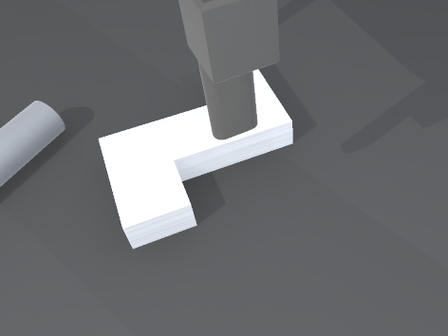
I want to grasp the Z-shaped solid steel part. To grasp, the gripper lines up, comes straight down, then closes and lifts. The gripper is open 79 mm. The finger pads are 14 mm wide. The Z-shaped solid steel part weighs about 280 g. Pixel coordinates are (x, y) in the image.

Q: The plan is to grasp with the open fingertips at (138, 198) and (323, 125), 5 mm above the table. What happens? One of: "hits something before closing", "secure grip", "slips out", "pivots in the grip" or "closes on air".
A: hits something before closing
